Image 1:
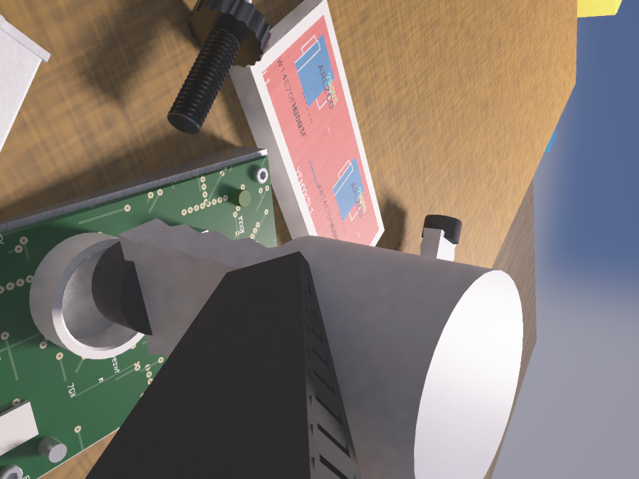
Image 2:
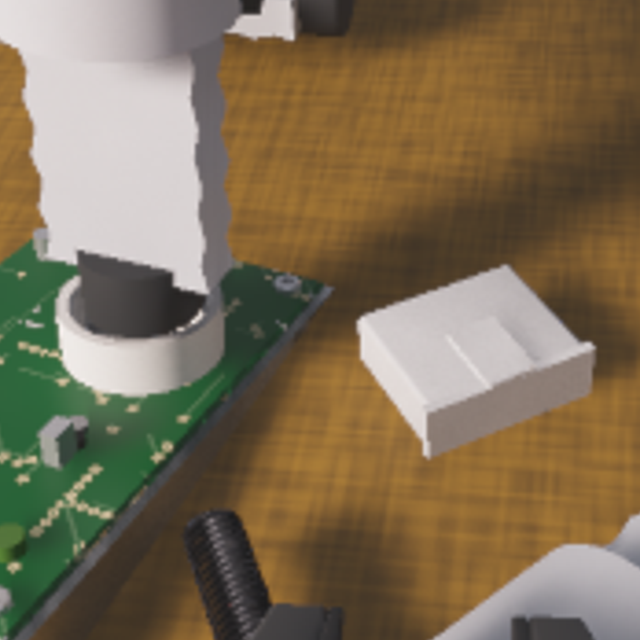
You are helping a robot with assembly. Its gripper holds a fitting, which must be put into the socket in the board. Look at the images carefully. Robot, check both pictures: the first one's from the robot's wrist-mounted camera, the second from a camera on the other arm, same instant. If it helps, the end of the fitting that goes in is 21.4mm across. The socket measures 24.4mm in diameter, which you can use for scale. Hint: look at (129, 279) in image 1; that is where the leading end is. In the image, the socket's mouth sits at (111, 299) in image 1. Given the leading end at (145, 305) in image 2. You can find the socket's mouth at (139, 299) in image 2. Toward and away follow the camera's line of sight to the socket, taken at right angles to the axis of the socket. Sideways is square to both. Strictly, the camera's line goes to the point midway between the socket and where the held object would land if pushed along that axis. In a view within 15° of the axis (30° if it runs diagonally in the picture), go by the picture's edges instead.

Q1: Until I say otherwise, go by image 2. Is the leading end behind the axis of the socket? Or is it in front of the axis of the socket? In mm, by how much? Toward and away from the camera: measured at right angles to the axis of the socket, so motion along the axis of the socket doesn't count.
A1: In front, 5.9 mm
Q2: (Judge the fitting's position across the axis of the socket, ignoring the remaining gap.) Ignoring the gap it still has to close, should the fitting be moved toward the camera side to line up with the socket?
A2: No
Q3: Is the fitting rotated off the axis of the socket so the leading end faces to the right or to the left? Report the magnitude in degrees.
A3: 0°
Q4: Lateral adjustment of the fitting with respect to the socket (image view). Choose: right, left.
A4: Left
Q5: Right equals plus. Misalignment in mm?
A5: 0.8 mm
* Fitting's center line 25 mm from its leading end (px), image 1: (197, 301)
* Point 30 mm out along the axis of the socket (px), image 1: (192, 329)
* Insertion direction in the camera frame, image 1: [-0.78, -0.15, 0.60]
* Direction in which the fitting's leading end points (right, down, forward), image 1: [-0.78, -0.15, 0.60]
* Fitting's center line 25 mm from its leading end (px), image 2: (132, 180)
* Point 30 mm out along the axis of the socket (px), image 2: (125, 151)
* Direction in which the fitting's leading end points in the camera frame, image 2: [-0.02, 0.82, 0.58]
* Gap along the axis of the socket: 2.5 mm
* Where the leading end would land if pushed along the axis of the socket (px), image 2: (146, 317)
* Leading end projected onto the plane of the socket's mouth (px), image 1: (123, 277)
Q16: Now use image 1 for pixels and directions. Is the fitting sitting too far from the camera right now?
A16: Yes
